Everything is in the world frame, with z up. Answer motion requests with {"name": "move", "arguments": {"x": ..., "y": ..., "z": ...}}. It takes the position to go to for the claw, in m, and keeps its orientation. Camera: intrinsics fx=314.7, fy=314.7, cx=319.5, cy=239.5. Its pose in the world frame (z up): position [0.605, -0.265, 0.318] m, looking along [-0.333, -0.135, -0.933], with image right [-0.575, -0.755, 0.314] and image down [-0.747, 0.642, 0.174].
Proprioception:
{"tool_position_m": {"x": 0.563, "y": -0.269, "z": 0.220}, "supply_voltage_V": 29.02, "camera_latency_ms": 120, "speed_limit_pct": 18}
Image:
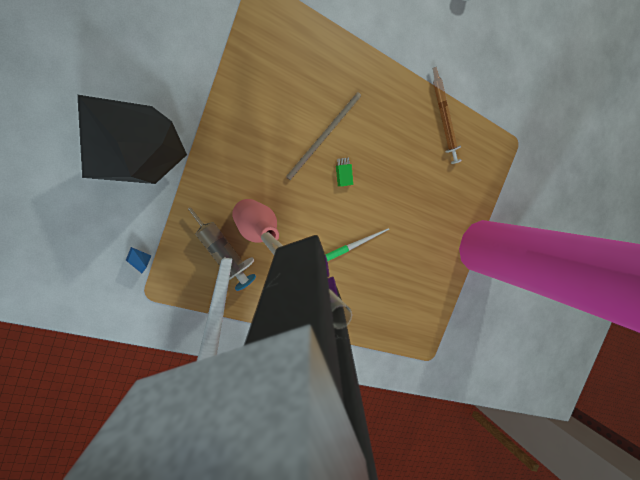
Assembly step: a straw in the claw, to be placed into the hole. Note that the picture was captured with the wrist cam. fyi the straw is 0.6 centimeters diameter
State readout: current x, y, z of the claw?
{"x": 0.563, "y": -0.269, "z": 0.220}
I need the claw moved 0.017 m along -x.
{"name": "move", "arguments": {"x": 0.546, "y": -0.269, "z": 0.220}}
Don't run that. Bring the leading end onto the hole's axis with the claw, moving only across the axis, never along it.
{"name": "move", "arguments": {"x": 0.561, "y": -0.272, "z": 0.220}}
